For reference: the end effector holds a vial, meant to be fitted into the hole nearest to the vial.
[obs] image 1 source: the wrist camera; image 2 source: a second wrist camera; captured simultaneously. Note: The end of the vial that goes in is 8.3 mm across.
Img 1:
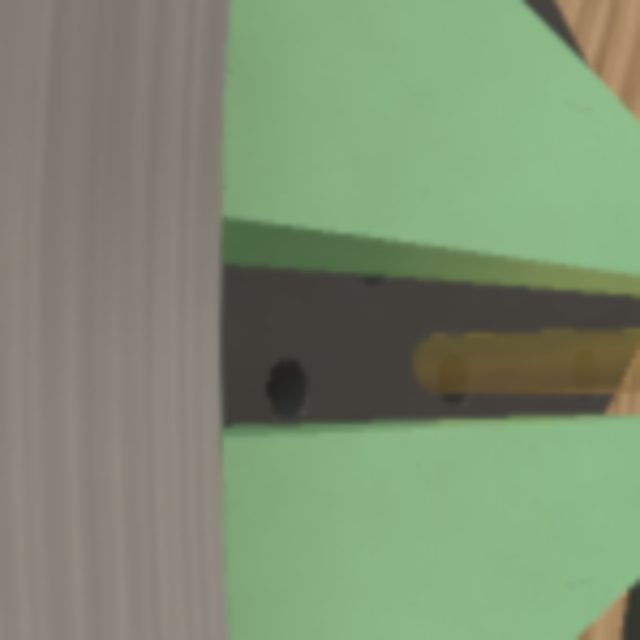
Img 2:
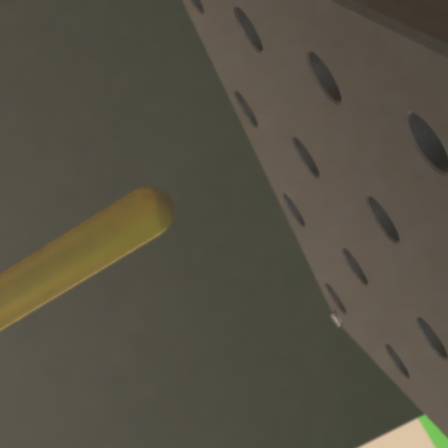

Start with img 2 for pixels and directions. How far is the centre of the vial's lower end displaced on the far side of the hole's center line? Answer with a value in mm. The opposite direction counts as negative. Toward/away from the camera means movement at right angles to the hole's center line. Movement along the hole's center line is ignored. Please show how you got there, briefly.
Img 2: tip at (170, 198), hole at (323, 77)
Img 1: tip at (419, 364), hole at (288, 389)
Let g be the gap along the axis, d the offset away from img 2's camera, and s the offset downward in img 2
s ≈ 3.1 mm
In img 2 it looks 26.7 mm out along the axis: 0.97 g + 0.23 d = 26.7
In img 1 it looks 19.0 mm out along the axis: 0.7 g + 0.7 d + 0.16 s = 19.0
Solving: g = 27.9 mm, d = -1.4 mm
Answer: -1.4
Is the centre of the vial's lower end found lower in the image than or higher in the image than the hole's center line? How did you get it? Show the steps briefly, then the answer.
Tip at (170, 198), hole at (323, 77)
Gap along the axis ≈ 27.7 mm
Pushed straight in, it lands at (335, 94)
Its miss has a component of 20.2 px toward the bottom of the picture
Scale that way ≈ 6.47 px/mm
Offset = 20.2 / 6.47 = 3.1 mm
Answer: Lower
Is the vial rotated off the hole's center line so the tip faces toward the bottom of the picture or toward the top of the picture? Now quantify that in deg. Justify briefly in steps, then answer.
Tip at (170, 198)
20 mm back along its center line: (60, 265)
If it were straight, that would be at (61, 266)
The difference has a component of 1.8 px toward the top of the picture
At about 5.88 px/mm, that's 1.8 / 5.88 = 0.3 mm
Its back end leans asin(0.3 / 20) = 1° that way, so its tip points toward the bottom of the picture
Answer: Down, 1°
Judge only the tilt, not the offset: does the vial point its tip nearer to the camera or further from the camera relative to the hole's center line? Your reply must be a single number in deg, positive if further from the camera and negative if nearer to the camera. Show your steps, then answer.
If it were straight, the vial would be seen about 86° from end-on
It's seen about 84° from end-on
Its back end leans 86 - 84 = 2° nearer to the camera, so its tip points further from the camera
Answer: +2
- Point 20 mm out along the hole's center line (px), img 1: (382, 388)
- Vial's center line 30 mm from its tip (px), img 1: (585, 362)
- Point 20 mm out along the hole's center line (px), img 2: (203, 154)
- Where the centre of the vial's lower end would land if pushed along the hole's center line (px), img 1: (286, 367)
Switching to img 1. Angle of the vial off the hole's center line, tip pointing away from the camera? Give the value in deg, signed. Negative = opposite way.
+2
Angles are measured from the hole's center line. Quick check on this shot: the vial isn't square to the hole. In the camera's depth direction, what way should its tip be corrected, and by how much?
Toward the camera, 2°
